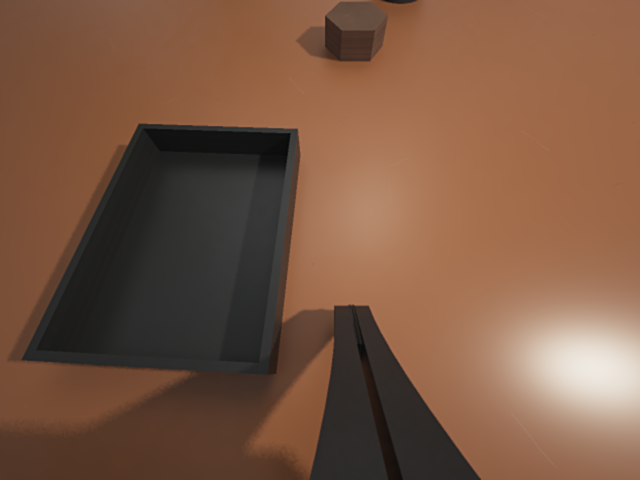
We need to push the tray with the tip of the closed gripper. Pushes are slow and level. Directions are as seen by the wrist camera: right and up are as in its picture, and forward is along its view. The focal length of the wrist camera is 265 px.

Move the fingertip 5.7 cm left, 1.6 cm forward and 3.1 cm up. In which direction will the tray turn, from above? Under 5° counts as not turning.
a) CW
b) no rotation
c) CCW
b

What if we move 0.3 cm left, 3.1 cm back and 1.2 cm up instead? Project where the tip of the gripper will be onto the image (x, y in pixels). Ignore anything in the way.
(351, 301)
